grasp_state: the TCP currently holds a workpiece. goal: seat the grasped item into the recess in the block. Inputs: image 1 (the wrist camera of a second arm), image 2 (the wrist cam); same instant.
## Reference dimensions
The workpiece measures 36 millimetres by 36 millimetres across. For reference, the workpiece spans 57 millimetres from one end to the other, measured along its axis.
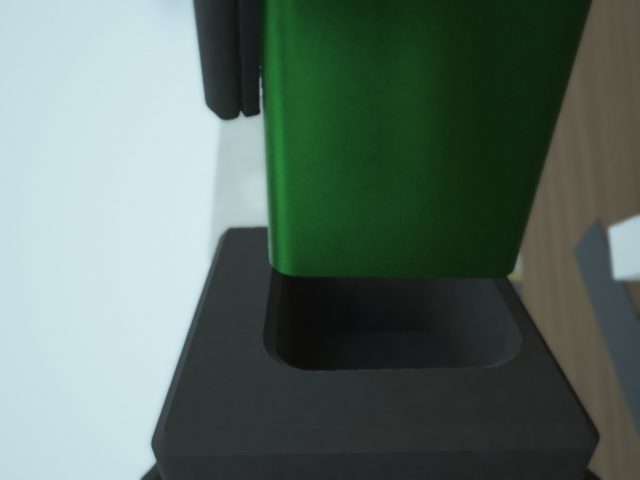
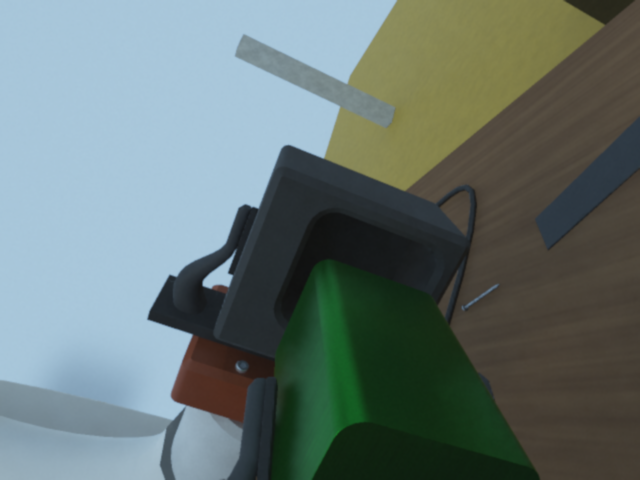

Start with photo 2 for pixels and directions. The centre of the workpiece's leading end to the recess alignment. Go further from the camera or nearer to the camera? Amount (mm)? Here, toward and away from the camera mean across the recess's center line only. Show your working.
Photo 2: tip at (353, 331), recess at (357, 288)
Photo 1: tip at (381, 214), recess at (381, 284)
Let g be the gap along the axis, d the offset away from photo 2's camera, and s the offset to the right in photo 2
s ≈ -3.6 mm
In photo 2 it looks 11.1 mm out along the axis: 0.46 g + 0.89 d + 0.02 s = 11.1
In photo 1 it looks 11.8 mm out along the axis: 0.8 g - 0.45 d + 0.41 s = 11.8
Solving: g = 18.3 mm, d = 3.1 mm
=> 3.1 mm nearer

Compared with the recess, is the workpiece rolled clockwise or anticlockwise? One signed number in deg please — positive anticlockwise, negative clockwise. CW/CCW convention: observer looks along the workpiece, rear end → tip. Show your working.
Across its tip, its midline runs from (293, 311) to (411, 349)
Matched to the recess, that would run from (293, 311) to (411, 349)
So it's rolled about 0°
=> 0

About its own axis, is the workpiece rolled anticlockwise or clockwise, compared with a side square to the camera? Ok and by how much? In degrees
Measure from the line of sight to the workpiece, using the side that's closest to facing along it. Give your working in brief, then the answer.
Across its tip, its midline runs from (293, 311) to (411, 349)
Square to the camera, that would run from (291, 346) to (417, 315)
So it's rolled about 36° clockwise
=> 36 deg clockwise

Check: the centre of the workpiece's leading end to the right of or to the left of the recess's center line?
left

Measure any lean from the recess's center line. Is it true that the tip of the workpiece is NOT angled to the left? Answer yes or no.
no

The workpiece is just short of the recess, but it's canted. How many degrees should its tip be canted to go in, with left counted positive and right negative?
-2°

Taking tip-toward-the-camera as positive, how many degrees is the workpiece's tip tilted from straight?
2 degrees

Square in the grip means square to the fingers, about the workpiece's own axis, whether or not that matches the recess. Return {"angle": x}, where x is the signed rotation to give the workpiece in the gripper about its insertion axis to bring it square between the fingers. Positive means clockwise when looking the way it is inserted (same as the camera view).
{"angle": -25}

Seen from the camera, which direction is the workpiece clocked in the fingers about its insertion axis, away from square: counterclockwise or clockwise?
clockwise

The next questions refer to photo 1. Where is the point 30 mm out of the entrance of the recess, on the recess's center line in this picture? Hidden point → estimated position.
(388, 140)

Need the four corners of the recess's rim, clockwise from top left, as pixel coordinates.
(285, 234), (457, 229), (521, 357), (270, 363)

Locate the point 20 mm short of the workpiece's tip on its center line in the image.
(392, 97)

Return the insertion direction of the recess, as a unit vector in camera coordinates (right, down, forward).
[0.03, 0.85, 0.52]

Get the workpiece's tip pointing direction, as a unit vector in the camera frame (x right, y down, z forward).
[-0.01, 0.85, 0.52]

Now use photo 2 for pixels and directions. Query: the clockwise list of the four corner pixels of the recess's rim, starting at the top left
(322, 207), (446, 255), (389, 360), (273, 321)

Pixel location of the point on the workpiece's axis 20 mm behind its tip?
(365, 377)

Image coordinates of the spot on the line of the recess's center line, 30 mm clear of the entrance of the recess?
(370, 343)

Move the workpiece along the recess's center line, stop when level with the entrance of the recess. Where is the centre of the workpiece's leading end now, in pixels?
(348, 299)

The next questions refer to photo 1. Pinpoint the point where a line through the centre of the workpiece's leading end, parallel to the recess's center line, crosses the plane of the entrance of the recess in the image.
(377, 299)

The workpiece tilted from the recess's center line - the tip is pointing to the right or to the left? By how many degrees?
3 deg left

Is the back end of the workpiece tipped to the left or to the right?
right
